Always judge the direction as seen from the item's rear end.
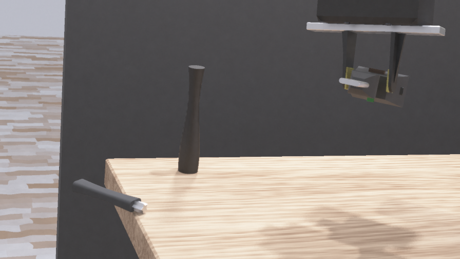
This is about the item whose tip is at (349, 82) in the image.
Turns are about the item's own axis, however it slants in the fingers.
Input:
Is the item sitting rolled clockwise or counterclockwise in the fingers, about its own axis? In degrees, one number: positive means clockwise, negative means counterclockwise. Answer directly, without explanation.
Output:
-8

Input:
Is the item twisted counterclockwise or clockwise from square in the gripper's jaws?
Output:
Counterclockwise
